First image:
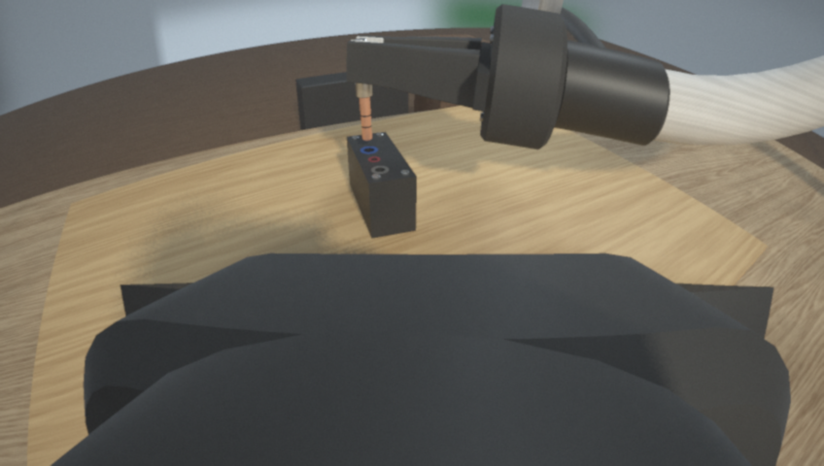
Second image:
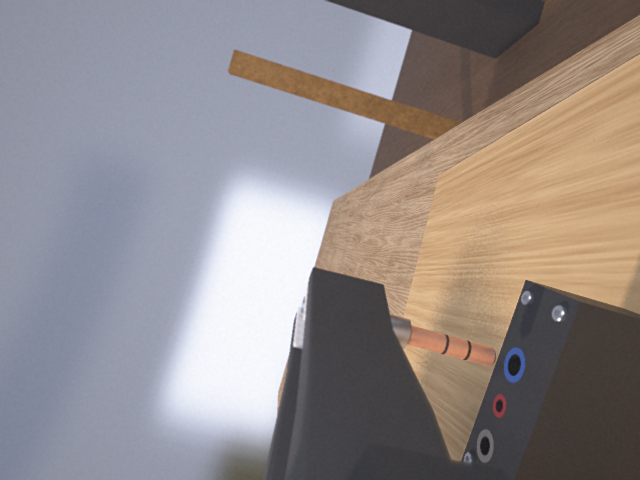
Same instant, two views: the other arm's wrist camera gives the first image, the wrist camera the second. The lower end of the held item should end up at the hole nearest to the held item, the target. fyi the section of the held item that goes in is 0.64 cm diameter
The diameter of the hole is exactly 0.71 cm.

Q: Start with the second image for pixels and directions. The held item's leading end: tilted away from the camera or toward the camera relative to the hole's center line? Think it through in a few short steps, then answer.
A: If it were straight, the held item would be seen about 60° from end-on
It's seen about 62° from end-on
Its tail end leans 62 - 60 = 2° away from the camera, so its leading end points toward the camera
So: Toward
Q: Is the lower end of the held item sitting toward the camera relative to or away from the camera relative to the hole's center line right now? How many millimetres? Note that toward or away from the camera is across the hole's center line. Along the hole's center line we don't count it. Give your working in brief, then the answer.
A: The second image: leading end at [492, 357], hole at [514, 364]
The first image: leading end at [367, 139], hole at [369, 150]
Let g be the gap along the axis, d the offset away from the second image's camera, and s the offset downward in the second image
s ≈ -0.5 mm
In the second image it looks 6.6 mm out along the axis: 0.84 g + 0.54 d = 6.6
In the first image it looks -0.8 mm across the axis (right is positive): -0.89 d + 0.45 s = -0.8
Solving: g = 7.4 mm, d = 0.6 mm
So: Away, 0.6 mm
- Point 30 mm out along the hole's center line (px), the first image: [367, 106]
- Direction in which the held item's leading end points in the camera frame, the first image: [0.02, 0.80, 0.60]
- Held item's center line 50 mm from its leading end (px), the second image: [346, 318]
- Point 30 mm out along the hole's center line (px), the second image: [428, 341]
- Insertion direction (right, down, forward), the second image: [0.96, 0.28, 0.09]
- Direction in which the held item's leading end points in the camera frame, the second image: [0.96, 0.27, 0.05]
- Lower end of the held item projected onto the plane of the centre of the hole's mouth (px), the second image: [513, 363]
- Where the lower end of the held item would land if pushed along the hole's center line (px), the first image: [367, 149]
